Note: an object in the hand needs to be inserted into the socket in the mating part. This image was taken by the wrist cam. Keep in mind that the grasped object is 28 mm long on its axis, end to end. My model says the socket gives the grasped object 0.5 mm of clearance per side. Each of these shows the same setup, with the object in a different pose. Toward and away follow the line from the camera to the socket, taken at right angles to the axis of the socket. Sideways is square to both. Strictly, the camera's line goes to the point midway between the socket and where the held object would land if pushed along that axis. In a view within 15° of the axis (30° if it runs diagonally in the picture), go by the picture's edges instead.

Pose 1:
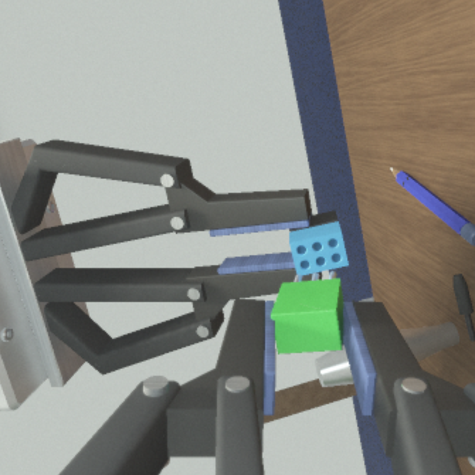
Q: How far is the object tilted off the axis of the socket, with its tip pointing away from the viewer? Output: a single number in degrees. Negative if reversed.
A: -1
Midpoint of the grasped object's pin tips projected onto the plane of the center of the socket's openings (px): (315, 267)

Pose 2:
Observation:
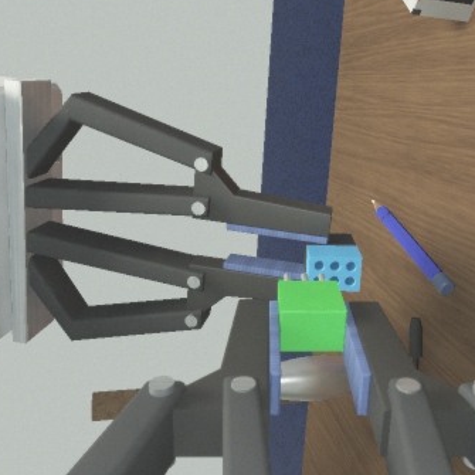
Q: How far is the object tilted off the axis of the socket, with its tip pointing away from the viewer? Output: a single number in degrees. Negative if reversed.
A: -1
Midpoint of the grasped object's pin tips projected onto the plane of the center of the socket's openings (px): (301, 268)

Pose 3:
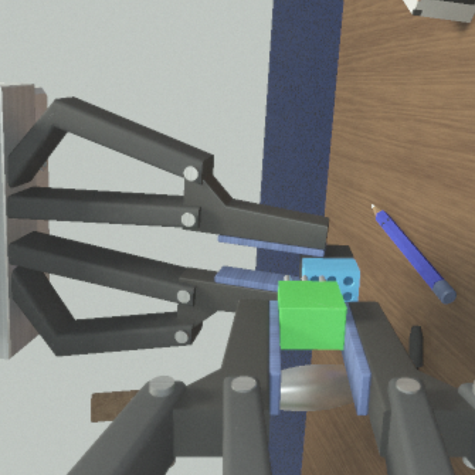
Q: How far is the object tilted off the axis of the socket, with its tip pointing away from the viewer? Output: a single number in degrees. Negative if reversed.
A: +2
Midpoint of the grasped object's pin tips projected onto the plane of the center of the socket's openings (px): (303, 282)

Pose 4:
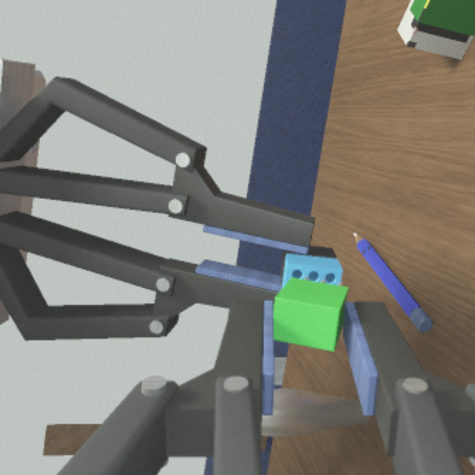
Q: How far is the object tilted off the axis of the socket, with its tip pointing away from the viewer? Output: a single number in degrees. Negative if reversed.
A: +7
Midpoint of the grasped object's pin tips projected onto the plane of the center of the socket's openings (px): (321, 286)

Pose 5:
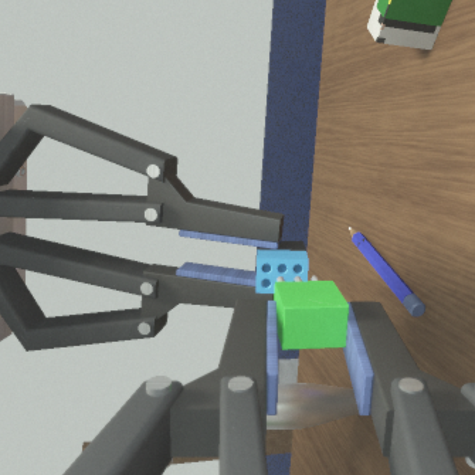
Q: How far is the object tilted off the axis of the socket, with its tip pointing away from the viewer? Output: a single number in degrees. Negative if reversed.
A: -3
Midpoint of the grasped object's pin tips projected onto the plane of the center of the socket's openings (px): (294, 271)

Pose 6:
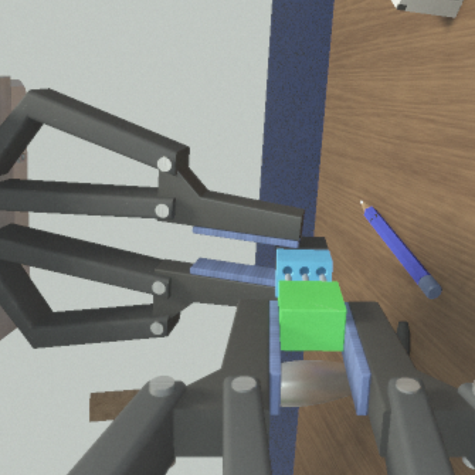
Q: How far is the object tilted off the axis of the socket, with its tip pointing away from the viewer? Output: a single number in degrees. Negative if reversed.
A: 0
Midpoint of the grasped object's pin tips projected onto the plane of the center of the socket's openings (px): (304, 279)

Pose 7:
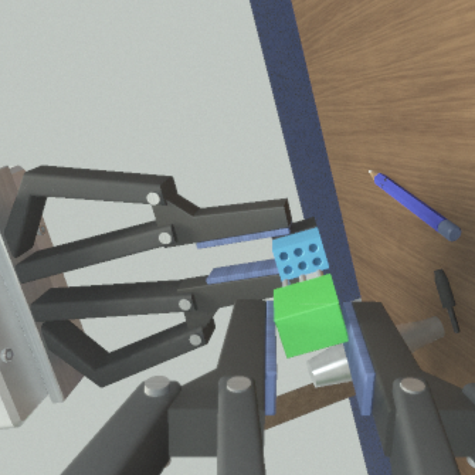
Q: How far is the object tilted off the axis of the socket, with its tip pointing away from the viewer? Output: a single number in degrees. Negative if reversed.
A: 0
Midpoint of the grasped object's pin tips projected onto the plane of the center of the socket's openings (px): (300, 258)

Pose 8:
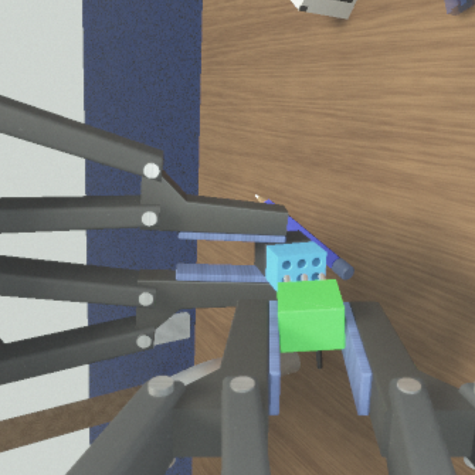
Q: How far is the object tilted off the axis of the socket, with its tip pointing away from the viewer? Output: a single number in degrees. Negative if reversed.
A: +13
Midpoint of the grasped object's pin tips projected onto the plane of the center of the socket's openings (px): (290, 270)
